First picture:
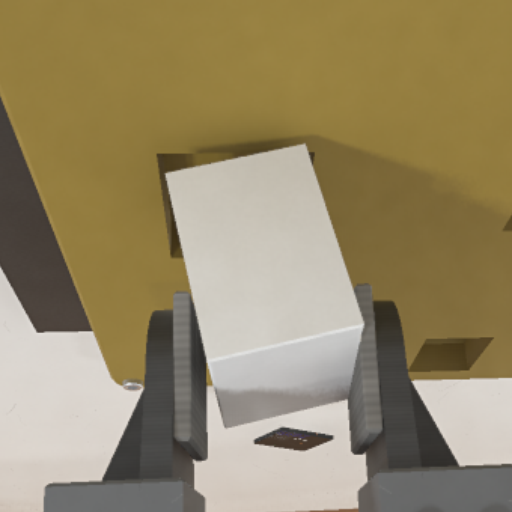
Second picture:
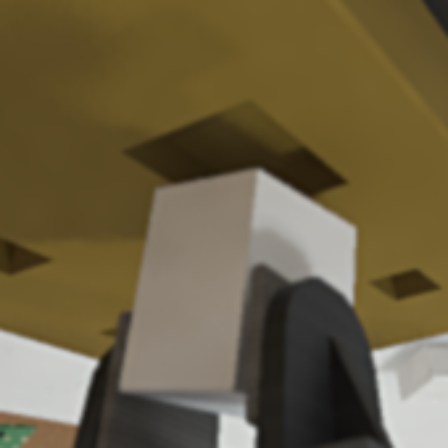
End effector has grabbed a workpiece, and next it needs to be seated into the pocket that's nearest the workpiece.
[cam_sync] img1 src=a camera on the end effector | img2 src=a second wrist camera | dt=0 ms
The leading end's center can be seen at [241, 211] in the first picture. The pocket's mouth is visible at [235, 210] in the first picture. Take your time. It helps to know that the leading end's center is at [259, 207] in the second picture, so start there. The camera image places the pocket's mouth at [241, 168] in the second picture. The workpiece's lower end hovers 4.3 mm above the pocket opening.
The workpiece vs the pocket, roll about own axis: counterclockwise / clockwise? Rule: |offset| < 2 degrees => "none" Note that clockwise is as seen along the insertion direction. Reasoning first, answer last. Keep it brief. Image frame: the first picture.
Across its leading end, its midline runs from [177, 225] to [303, 198]
Matched to the pocket, that would run from [177, 222] to [303, 200]
So it's rolled about 4° counterclockwise
=> counterclockwise
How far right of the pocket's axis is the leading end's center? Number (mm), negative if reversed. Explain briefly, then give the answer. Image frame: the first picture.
Leading end at [241, 211], pocket at [235, 210]
Gap along the axis ≈ 4.3 mm
Pushed straight in, it lands at [240, 189]
Its miss has a component of 5.5 px right
Scale that way ≈ 6.11 px/mm
Offset = 5.5 / 6.11 = 0.9 mm
=> 0.9
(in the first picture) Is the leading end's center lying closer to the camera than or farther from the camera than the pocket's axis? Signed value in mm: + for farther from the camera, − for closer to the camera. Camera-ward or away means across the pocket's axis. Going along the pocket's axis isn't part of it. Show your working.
The first picture: leading end at [241, 211], pocket at [235, 210]
The second picture: leading end at [259, 207], pocket at [241, 168]
Let g be the gap along the axis, d the offset away from the first picture's camera, and s the offset to the right in the first picture
s ≈ 0.9 mm
In the first picture it looks 0.2 mm out along the axis: 0.84 g + 0.55 d = 0.2
In the second picture it looks 6.5 mm out along the axis: 0.87 g - 0.4 d + 0.28 s = 6.5
Solving: g = 4.3 mm, d = -6.2 mm
=> -6.2
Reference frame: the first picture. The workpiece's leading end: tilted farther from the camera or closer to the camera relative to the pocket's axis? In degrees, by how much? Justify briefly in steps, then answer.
If it were straight, the workpiece would be seen about 57° from end-on
It's seen about 57° from end-on
Its back end leans 57 - 57 = 0°
=> 0 degrees
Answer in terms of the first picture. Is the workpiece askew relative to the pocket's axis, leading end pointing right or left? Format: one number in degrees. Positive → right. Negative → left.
-11
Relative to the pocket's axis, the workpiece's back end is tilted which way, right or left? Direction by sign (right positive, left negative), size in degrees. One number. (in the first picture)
11
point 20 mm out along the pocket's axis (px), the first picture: [238, 318]
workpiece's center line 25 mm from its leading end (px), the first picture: [279, 353]
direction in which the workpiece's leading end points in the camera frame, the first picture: [-0.23, -0.88, 0.42]
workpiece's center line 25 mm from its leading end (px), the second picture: [241, 371]
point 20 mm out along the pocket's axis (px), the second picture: [245, 290]
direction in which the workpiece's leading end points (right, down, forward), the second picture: [0.08, -0.85, 0.52]
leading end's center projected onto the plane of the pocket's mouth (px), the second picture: [258, 184]
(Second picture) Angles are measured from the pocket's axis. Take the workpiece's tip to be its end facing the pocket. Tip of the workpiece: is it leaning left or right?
Right.
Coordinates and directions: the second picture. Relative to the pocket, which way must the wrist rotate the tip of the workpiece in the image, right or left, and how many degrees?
Left, 9 degrees
